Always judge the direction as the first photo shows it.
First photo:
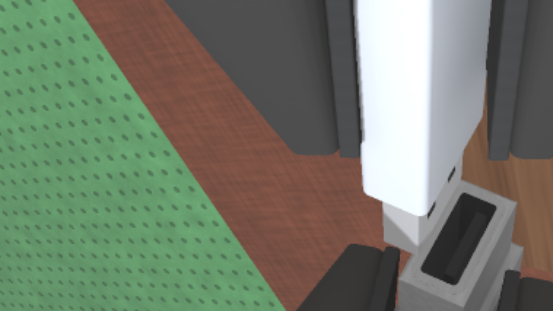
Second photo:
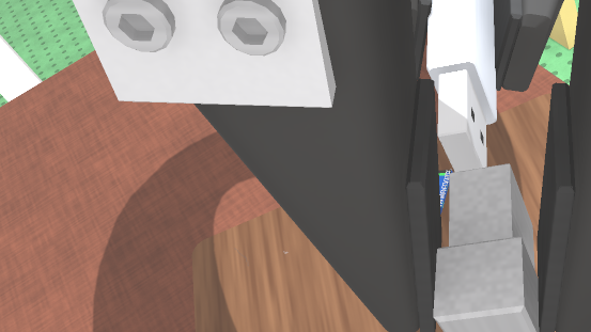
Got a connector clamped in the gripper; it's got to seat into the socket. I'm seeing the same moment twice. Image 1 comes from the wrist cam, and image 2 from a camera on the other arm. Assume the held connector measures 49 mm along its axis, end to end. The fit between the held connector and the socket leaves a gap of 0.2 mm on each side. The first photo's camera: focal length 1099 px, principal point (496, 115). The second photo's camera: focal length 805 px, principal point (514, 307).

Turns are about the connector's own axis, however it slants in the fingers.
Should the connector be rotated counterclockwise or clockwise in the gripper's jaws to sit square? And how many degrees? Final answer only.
25 degrees counterclockwise
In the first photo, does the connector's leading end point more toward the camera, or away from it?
Away
